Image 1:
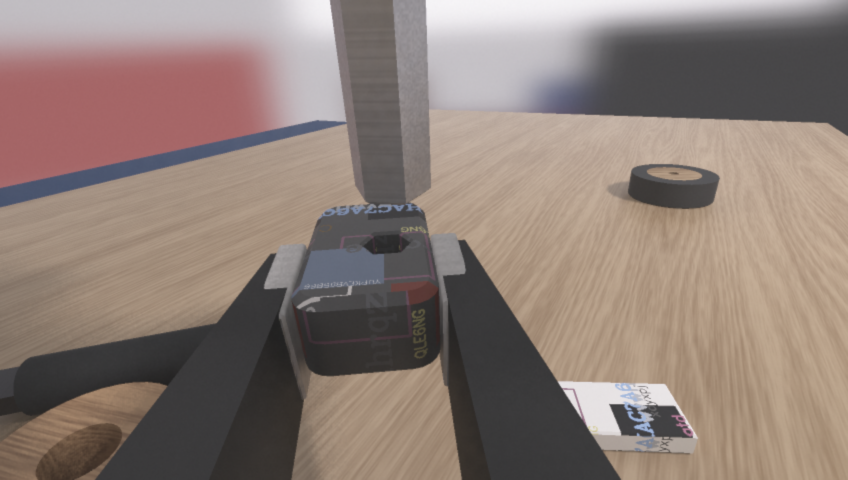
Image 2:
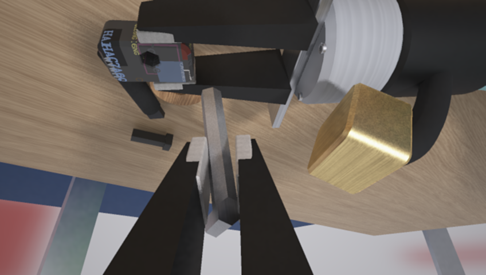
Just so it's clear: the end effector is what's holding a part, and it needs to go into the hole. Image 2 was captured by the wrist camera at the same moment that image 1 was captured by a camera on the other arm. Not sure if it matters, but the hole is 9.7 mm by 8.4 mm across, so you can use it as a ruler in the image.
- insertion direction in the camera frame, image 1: [0.04, 0.88, 0.47]

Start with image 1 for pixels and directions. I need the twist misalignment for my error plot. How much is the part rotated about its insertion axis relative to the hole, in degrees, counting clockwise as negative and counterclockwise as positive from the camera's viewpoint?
-12°

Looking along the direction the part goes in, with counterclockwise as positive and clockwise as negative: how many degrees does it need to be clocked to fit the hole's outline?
12°
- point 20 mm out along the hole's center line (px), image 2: (144, 92)
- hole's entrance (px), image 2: (150, 60)
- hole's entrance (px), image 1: (386, 241)
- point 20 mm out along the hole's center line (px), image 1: (377, 144)
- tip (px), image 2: (210, 93)
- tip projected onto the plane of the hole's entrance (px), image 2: (210, 57)

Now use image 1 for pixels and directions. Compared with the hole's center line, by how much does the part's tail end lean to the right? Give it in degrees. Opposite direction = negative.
0
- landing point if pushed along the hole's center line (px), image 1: (404, 334)
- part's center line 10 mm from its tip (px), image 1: (385, 104)
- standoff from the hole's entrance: 21.9 mm
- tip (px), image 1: (393, 190)
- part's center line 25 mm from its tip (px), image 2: (217, 143)

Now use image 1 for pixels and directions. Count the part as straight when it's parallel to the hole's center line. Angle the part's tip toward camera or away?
toward

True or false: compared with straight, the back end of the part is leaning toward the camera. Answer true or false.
true
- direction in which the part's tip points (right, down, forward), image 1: [0.03, 0.83, 0.55]

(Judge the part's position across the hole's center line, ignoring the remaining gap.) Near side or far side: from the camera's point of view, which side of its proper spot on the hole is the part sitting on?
Near side

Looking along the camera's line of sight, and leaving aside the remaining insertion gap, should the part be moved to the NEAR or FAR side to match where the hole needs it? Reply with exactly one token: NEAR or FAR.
FAR

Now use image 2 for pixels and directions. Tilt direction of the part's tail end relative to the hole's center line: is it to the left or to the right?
right

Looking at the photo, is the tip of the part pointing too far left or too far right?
It's pointing too far left.
